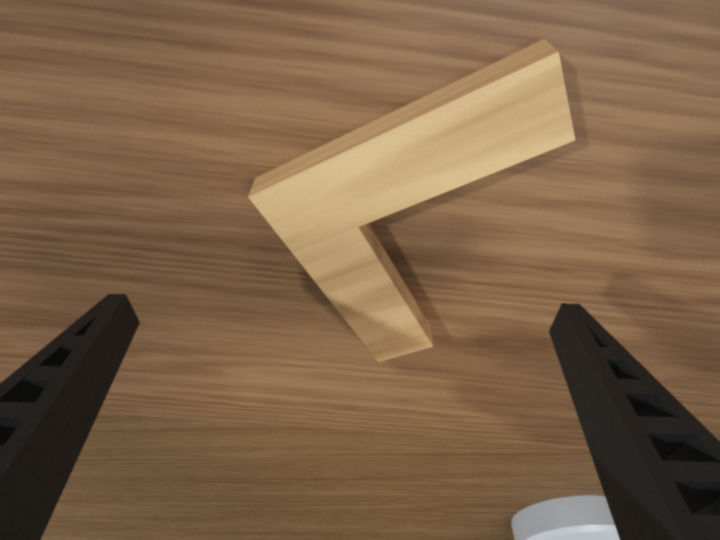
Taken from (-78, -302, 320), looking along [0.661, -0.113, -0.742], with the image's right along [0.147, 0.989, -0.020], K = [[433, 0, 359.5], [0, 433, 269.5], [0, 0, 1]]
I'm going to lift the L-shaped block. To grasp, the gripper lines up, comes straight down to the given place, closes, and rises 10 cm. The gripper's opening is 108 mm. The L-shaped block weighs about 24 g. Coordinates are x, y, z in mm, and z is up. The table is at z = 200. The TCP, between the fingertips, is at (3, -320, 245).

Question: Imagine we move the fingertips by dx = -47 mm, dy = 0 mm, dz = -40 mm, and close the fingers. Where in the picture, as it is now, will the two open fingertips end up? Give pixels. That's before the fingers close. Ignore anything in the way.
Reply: (103, 67) and (531, 74)

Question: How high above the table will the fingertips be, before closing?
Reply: 5 mm

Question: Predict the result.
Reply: A finger hits the L-shaped block on the way in.
